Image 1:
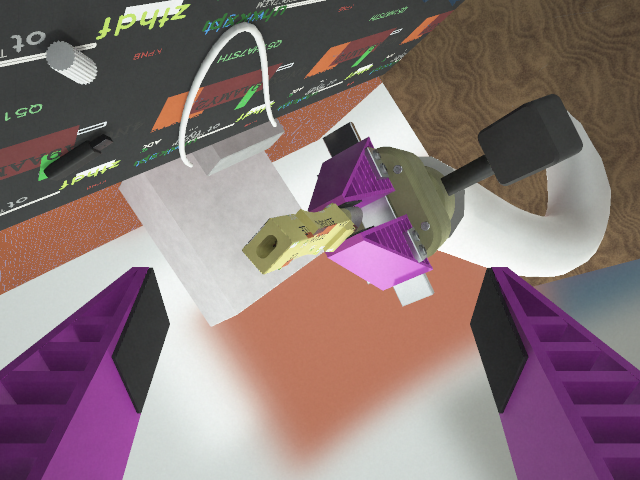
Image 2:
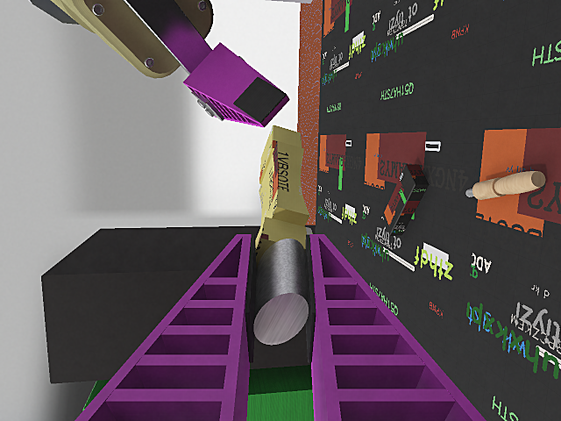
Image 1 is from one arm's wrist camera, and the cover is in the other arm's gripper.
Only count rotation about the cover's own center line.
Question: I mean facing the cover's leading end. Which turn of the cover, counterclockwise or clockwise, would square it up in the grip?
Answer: Clockwise
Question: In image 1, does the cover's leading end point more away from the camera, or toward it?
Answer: Toward
